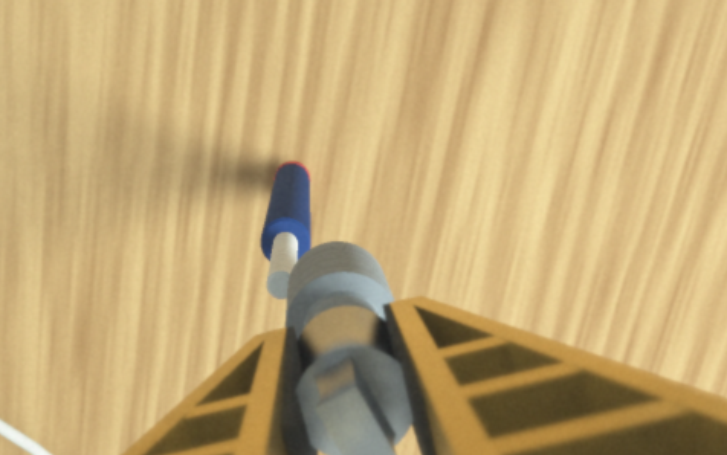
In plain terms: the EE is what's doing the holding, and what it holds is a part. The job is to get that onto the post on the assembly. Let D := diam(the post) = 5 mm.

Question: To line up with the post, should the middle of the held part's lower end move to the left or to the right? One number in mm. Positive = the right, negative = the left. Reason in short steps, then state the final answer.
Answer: Leading end at (337, 290), post at (280, 286)
Gap along the axis ≈ 1.8 mm
Pushed straight on, it lands at (336, 287)
Its miss has a component of 55.8 px to the right
Scale that way ≈ 5.86 px/mm
Offset = 55.8 / 5.86 = 9.5 mm
So: -9.5
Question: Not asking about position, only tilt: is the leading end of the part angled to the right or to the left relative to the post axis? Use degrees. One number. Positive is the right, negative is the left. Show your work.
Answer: Leading end at (337, 290)
50 mm back along its center line: (353, 394)
If it were straight, that would be at (351, 404)
The difference has a component of 2.3 px to the right
At about 8.67 px/mm, that's 2.3 / 8.67 = 0.3 mm
Its tail end leans asin(0.3 / 50) = 0° that way
So: 0
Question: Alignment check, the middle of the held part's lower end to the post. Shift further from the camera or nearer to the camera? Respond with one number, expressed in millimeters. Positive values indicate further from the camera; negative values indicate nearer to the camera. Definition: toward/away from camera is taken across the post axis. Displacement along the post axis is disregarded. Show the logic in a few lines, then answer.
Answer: Leading end at (337, 290), post at (280, 286)
Gap along the axis ≈ 1.8 mm
Pushed straight on, it lands at (336, 287)
Its miss has a component of 1.5 px further from the camera
Scale that way ≈ 5.68 px/mm
Offset = 1.5 / 5.68 = 0.3 mm
So: -0.3
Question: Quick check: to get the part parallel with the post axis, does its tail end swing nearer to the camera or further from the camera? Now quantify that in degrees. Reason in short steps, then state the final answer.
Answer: If it were straight, the part would be seen about 15° from end-on
It's seen about 14° from end-on
Its tail end leans 15 - 14 = 1° nearer to the camera, so its leading end points further from the camera
So: Further, 1 degree
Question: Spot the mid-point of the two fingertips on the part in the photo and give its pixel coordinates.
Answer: (348, 359)
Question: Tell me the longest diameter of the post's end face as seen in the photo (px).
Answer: 23 px
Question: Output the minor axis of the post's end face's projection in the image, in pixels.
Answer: 22 px
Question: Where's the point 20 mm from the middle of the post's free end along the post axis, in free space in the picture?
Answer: (277, 321)
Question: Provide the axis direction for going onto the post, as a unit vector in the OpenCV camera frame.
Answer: [-0.04, -0.37, 0.93]
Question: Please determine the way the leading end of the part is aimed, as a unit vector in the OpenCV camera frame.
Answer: [-0.05, -0.34, 0.94]
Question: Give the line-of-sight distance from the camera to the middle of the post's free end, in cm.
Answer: 14.9 cm
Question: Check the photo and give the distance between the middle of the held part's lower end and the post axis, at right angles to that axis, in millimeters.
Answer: 9.5 mm
